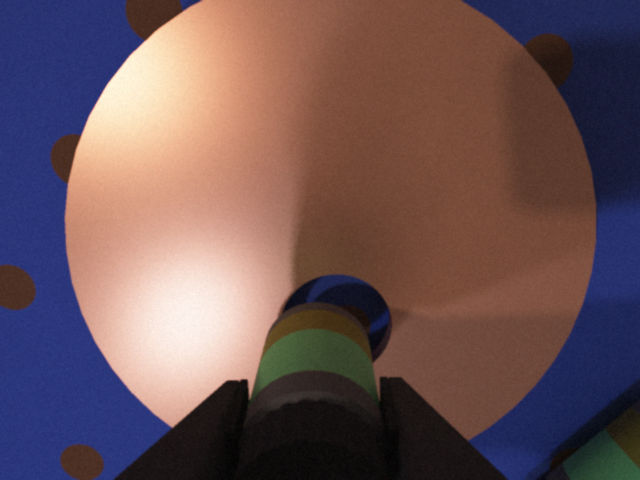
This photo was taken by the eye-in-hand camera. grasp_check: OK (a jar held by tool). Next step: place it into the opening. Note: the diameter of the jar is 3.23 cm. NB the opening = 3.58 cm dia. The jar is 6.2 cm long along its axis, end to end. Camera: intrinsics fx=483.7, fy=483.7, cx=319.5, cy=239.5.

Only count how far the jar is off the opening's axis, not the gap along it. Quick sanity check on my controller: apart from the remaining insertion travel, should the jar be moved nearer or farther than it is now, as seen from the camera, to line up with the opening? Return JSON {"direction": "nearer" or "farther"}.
{"direction": "nearer"}
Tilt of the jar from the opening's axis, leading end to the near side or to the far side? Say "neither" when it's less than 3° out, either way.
neither
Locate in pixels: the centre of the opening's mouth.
(336, 326)
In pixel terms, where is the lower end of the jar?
(317, 347)
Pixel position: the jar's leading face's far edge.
(317, 387)
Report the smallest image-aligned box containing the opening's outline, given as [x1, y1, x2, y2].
[280, 274, 391, 375]
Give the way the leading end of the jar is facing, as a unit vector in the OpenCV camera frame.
[0.01, -0.28, 0.96]
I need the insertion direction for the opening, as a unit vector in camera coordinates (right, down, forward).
[0.01, -0.28, 0.96]
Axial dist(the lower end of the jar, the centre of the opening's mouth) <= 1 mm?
no
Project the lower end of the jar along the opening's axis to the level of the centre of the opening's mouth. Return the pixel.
(317, 338)
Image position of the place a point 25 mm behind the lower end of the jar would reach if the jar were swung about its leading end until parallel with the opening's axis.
(315, 394)
